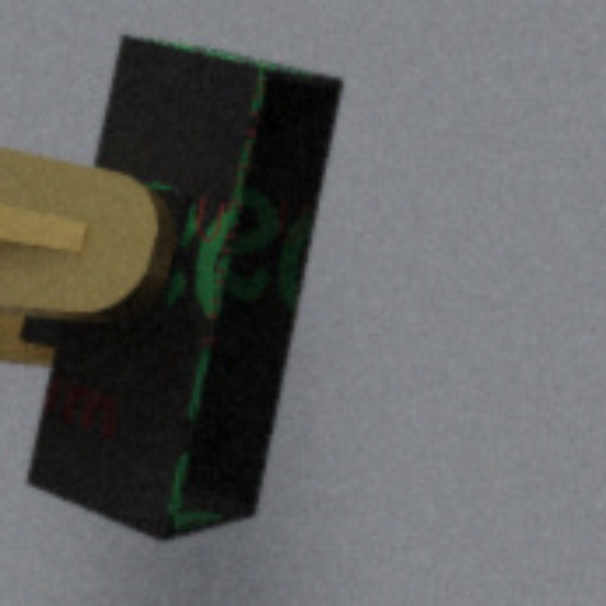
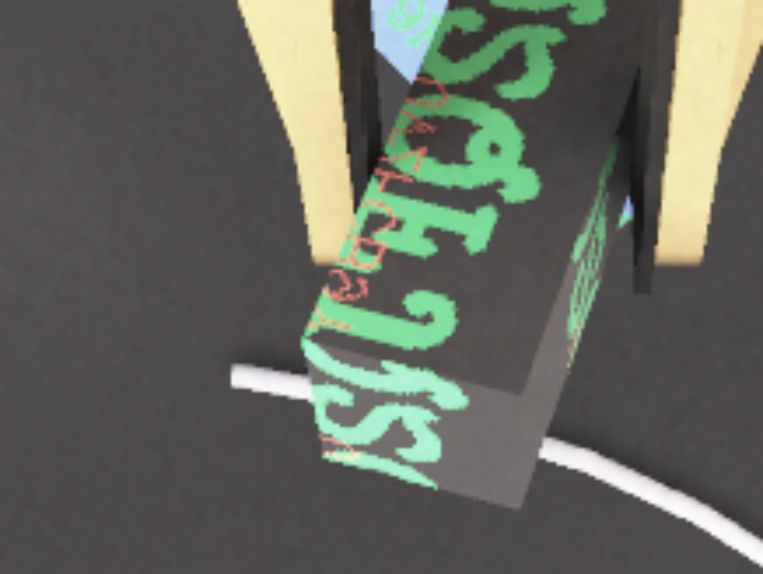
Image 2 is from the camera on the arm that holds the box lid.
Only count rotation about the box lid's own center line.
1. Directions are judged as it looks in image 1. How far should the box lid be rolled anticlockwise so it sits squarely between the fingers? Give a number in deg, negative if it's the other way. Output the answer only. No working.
-17
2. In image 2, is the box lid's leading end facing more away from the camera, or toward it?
away
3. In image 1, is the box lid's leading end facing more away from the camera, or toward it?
toward
